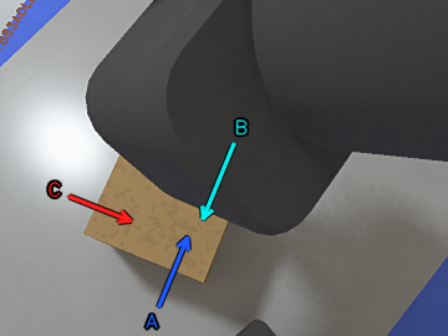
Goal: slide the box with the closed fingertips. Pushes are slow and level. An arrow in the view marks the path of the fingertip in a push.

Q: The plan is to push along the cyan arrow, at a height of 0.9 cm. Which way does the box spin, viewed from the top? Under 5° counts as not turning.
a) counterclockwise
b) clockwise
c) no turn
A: b

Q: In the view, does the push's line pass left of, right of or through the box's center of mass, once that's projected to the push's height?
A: Right of it

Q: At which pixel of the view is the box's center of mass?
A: (169, 217)

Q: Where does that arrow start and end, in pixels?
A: From (233, 144) to (203, 218)
